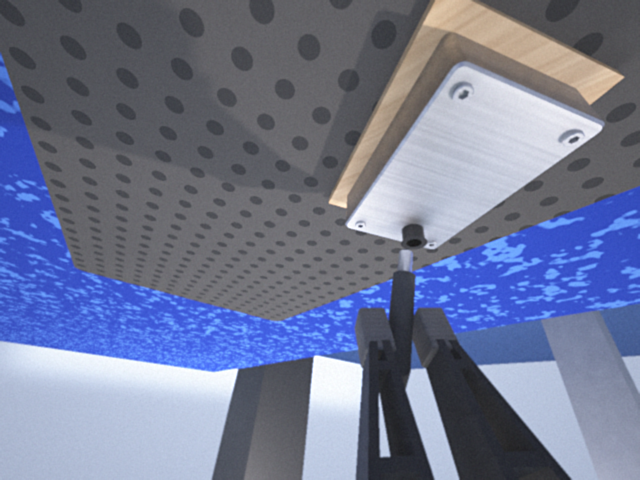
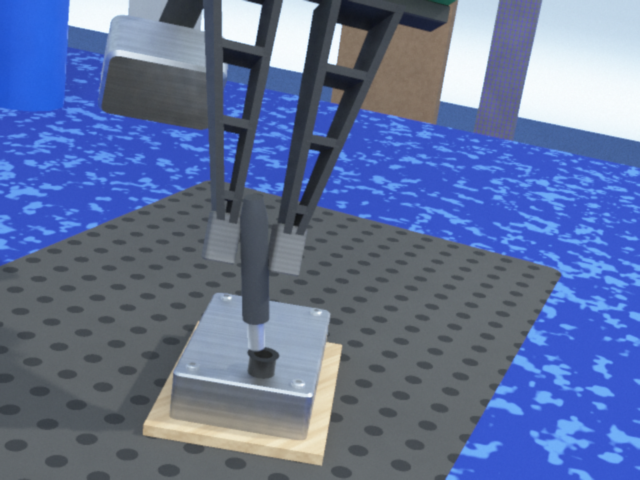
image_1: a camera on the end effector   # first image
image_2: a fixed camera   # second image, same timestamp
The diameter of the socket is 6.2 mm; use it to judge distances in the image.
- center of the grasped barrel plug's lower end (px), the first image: (406, 251)
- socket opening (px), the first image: (414, 243)
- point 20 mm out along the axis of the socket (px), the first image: (419, 288)
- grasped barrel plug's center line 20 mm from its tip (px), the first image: (402, 296)
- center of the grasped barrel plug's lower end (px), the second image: (256, 348)
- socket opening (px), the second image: (263, 354)
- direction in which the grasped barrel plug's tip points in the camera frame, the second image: [-0.01, 0.92, 0.40]
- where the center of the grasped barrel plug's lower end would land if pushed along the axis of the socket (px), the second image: (255, 356)
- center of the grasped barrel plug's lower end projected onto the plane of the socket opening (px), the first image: (405, 245)
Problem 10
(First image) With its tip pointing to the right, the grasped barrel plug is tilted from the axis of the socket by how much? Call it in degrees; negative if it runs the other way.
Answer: 8
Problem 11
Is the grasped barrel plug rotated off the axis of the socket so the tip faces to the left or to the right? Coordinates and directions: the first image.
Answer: right
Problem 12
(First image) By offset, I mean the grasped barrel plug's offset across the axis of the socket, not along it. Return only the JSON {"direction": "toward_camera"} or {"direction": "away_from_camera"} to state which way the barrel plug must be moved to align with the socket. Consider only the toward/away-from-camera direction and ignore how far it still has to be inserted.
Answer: {"direction": "toward_camera"}
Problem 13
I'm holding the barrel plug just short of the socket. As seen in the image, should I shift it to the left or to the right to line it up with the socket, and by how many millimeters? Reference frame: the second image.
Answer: To the right, 2 mm
